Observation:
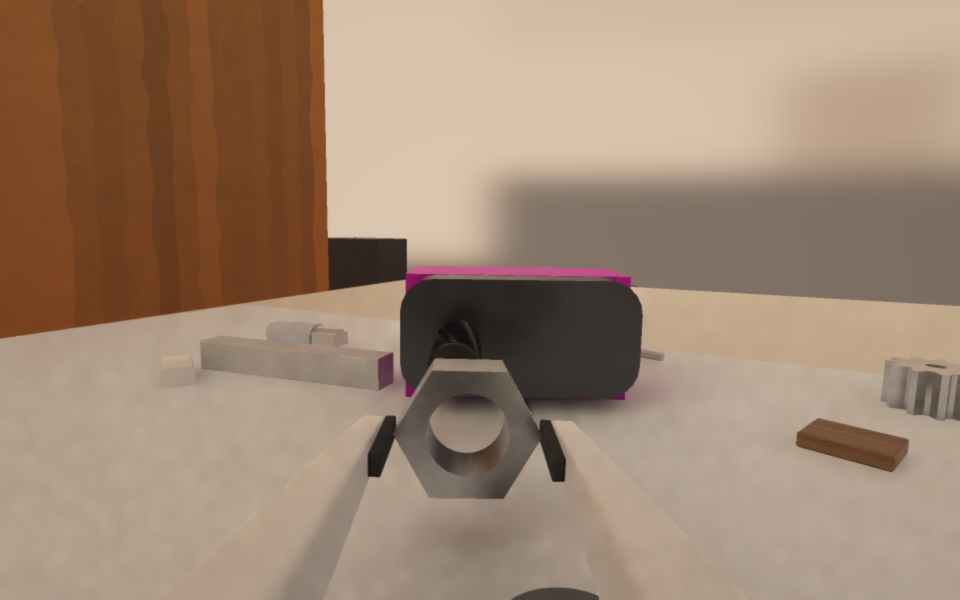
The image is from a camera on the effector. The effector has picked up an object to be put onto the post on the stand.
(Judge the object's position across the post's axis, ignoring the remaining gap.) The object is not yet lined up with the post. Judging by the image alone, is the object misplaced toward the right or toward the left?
Toward the right
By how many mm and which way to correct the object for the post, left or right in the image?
4.2 mm left
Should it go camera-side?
Yes.
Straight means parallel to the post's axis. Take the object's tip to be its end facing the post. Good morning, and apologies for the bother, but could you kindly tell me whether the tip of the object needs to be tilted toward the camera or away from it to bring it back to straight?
Toward
